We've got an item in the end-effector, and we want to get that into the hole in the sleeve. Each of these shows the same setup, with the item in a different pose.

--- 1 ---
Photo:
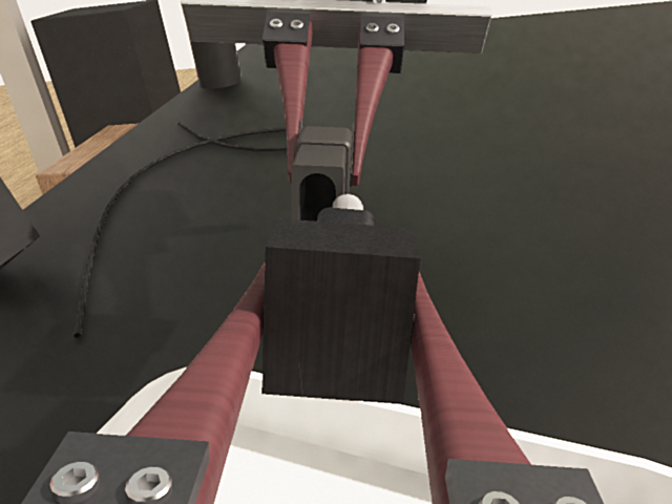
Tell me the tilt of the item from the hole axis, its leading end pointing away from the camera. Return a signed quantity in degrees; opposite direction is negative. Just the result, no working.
5
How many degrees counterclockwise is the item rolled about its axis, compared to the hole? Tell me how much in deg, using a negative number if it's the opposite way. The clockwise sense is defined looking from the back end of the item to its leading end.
-2
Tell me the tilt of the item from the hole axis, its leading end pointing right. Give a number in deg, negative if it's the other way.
1
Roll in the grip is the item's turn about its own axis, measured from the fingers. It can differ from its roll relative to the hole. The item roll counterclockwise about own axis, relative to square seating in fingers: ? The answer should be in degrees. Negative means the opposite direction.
0
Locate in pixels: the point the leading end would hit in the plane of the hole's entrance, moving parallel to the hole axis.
[346, 217]

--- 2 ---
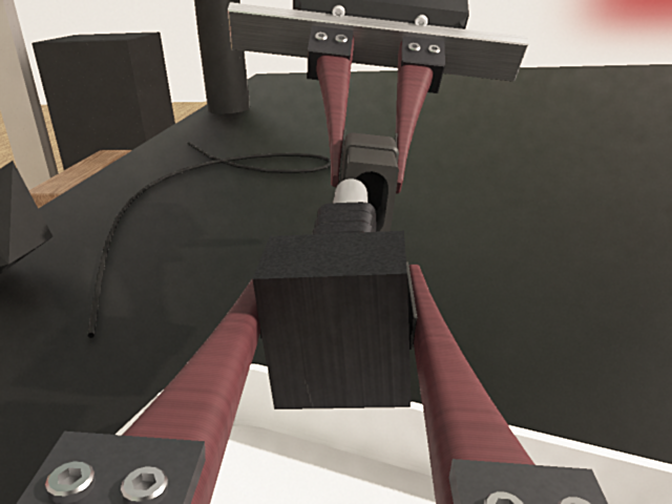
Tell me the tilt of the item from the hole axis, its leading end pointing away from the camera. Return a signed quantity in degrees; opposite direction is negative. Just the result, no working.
-7
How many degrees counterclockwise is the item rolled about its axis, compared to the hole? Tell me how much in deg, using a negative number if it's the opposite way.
10
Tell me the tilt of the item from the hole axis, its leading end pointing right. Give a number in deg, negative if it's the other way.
2
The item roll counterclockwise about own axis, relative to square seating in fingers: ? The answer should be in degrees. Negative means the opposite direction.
8
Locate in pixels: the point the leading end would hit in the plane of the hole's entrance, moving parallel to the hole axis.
[352, 201]

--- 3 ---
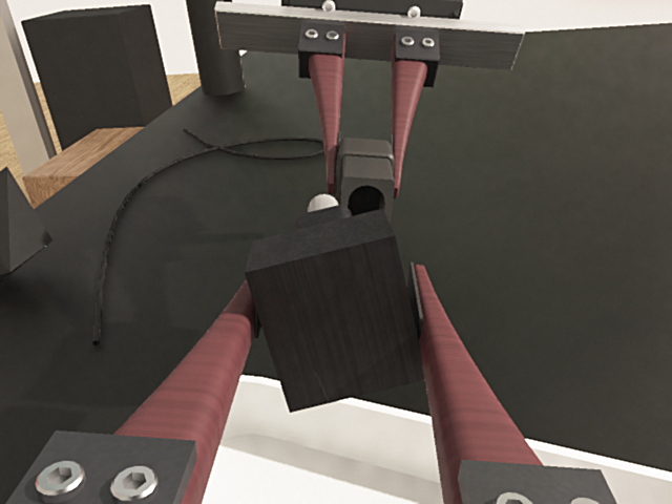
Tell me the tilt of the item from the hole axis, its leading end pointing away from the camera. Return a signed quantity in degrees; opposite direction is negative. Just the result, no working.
4
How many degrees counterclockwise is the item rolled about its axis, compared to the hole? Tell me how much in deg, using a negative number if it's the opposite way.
17
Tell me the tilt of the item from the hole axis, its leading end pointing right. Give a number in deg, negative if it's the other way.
-4
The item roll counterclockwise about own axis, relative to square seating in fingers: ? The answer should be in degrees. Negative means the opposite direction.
17
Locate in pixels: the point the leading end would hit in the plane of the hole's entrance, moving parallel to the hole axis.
[328, 220]

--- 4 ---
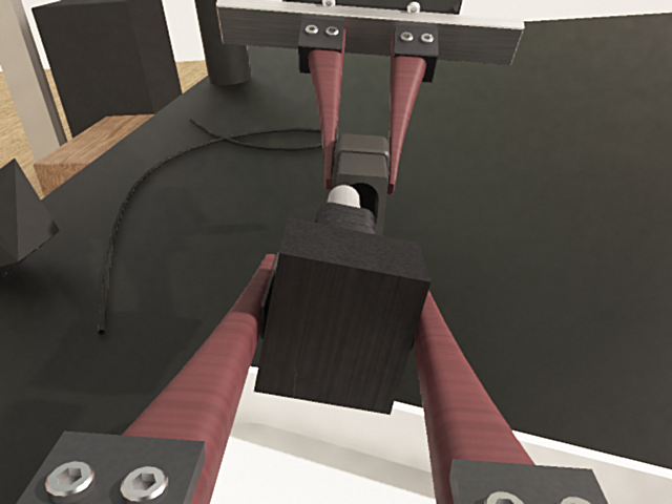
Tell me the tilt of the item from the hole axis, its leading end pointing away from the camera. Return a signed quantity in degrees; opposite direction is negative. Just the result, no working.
1
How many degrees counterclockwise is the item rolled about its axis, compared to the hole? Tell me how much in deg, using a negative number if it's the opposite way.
-8
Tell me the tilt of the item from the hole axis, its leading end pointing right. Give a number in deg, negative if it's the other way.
-2
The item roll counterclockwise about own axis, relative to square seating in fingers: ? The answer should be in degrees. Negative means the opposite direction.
-8
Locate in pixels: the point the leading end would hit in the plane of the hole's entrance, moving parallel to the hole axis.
[341, 205]

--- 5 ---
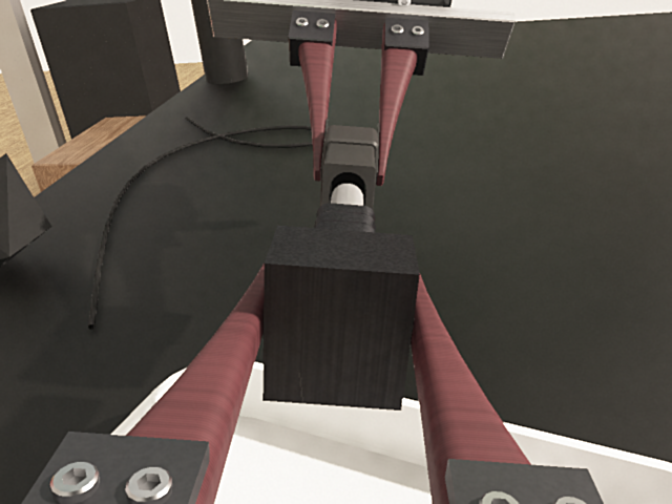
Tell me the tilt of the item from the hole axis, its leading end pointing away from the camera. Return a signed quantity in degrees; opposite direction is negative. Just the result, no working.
0
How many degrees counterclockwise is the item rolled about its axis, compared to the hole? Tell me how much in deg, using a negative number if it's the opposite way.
0
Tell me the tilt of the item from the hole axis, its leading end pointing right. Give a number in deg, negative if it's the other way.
0
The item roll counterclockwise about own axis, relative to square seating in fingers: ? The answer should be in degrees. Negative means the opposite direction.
0
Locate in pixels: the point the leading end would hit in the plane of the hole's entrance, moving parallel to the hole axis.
[346, 204]

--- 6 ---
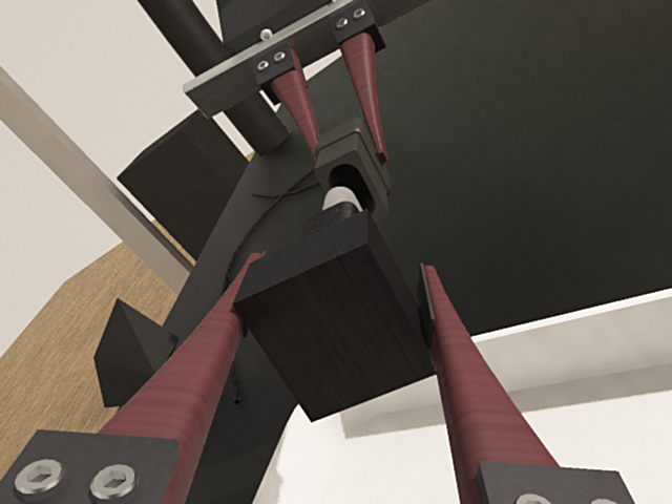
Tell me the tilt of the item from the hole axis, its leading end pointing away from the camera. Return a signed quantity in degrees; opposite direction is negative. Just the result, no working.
0
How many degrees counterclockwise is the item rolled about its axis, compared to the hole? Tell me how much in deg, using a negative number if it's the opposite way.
0
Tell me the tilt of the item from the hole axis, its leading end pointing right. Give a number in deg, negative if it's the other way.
0
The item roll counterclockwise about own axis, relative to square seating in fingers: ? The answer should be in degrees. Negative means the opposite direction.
31
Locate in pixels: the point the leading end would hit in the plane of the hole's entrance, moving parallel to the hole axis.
[349, 193]
